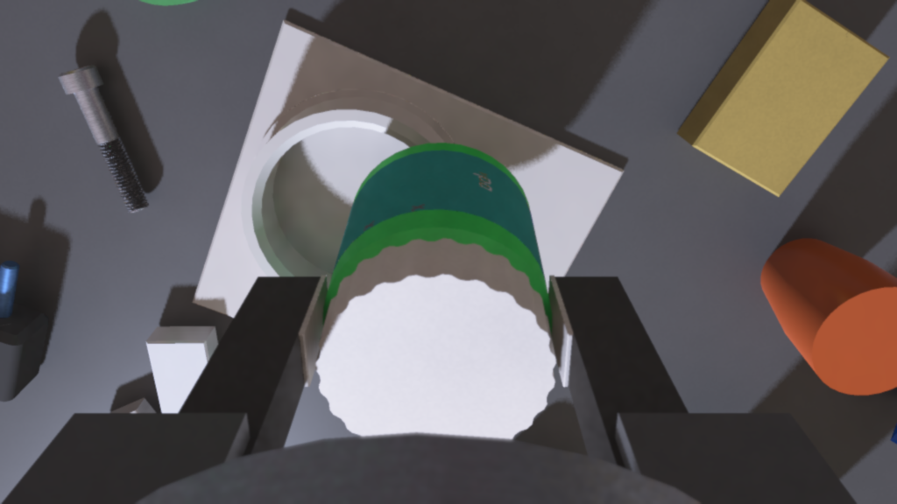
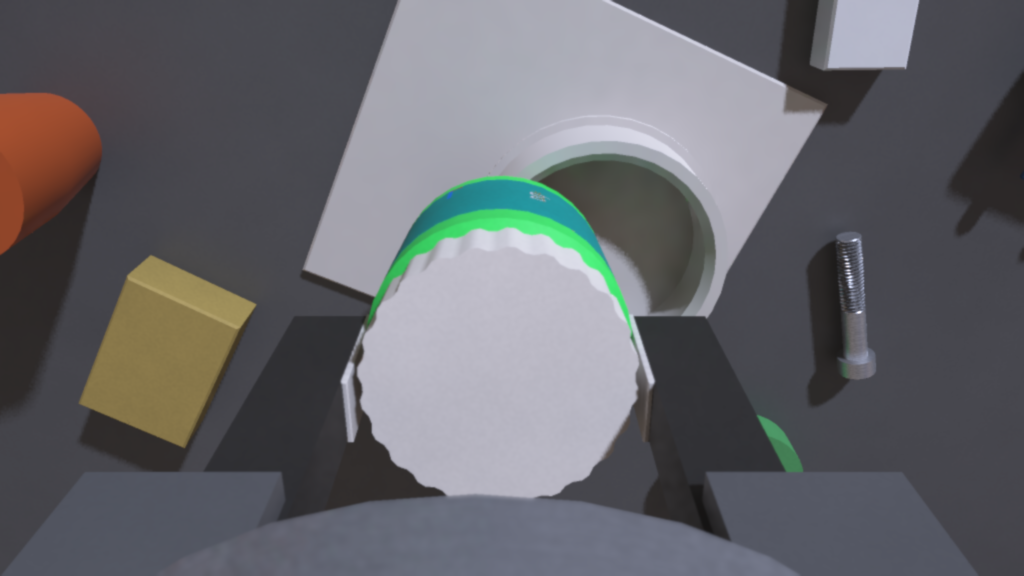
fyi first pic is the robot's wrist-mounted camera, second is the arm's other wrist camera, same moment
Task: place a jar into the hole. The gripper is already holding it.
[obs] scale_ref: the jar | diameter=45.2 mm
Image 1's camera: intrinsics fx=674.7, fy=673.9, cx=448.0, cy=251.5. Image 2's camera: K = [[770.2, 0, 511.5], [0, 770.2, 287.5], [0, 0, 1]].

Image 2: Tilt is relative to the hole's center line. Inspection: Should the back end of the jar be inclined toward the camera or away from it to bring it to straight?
The back end should be inclined 6° away from the camera.

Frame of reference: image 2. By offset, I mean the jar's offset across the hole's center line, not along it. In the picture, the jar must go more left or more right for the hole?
More right

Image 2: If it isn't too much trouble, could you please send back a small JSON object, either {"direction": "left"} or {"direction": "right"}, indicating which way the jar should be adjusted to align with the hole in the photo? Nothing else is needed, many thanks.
{"direction": "right"}
